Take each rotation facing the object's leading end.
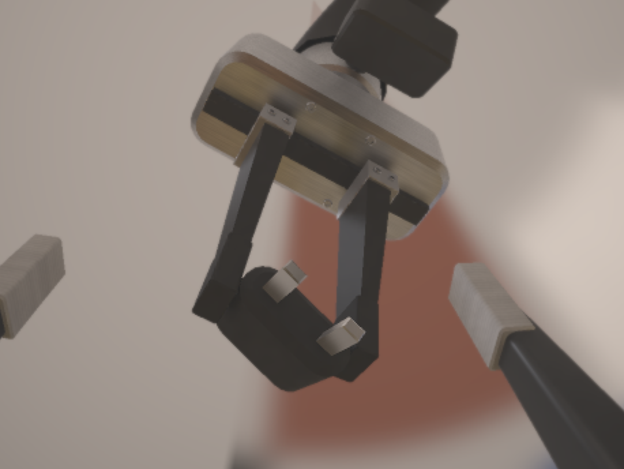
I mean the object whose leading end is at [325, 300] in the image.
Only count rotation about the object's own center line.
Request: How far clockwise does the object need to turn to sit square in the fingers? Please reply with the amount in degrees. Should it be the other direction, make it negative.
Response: -22
